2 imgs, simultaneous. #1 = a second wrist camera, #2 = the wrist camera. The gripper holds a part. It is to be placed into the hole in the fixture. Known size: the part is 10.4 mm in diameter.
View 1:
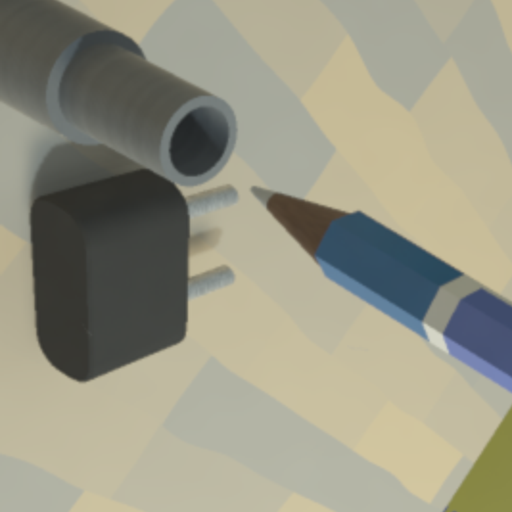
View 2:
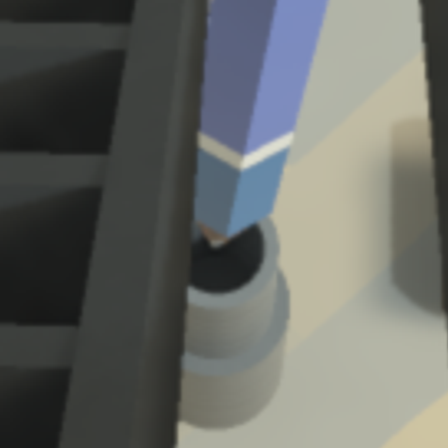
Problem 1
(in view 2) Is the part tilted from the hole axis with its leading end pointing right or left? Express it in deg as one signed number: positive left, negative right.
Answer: +3
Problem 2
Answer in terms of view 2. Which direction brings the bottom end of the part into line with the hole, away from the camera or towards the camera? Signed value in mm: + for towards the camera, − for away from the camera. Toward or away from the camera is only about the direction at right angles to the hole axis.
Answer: -4
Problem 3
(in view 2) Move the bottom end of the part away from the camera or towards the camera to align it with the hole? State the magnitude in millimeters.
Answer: 4 mm away
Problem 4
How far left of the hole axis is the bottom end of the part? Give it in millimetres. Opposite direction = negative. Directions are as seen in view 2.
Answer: 0
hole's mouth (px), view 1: [199, 141]
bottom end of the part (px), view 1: [253, 189]
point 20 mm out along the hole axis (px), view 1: [300, 195]
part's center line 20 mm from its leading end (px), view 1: [359, 254]
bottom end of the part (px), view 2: [215, 241]
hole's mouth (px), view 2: [216, 247]
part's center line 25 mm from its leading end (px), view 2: [232, 157]
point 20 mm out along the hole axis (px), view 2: [218, 187]
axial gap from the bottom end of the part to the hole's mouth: 15 mm
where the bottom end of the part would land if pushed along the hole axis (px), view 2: [215, 284]
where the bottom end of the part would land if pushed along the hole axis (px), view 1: [175, 147]
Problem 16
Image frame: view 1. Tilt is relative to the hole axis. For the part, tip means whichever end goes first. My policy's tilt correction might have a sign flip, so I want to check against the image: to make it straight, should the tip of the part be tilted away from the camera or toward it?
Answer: The tip should be tilted away from the camera.
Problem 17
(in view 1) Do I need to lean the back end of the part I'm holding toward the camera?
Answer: Yes.
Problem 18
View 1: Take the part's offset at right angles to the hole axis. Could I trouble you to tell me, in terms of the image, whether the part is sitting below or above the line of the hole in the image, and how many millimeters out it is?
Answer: Below, 2 mm
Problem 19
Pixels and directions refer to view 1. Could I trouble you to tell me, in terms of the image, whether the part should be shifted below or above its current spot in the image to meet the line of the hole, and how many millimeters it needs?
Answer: Above, 2 mm
